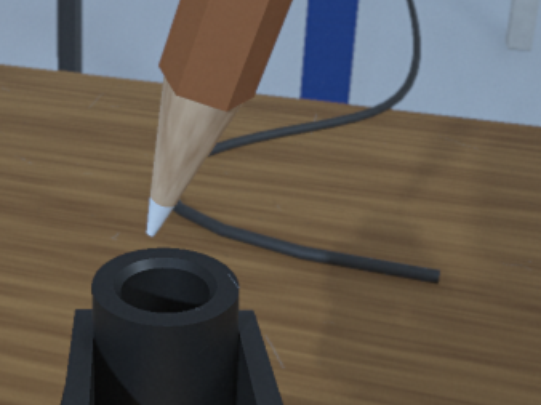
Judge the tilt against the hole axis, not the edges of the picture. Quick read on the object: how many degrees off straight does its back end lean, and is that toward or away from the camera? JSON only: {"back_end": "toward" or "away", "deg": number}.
{"back_end": "toward", "deg": 13}
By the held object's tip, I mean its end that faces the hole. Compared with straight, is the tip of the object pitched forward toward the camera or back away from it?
The tip is pitched back away from the camera.
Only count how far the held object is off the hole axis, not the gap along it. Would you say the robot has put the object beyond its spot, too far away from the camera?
No
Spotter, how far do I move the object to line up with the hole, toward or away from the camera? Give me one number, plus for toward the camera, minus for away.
-6 mm
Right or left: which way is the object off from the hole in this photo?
It's off to the left.
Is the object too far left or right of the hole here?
left
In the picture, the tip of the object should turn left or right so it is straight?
right
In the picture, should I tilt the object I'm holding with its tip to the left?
No
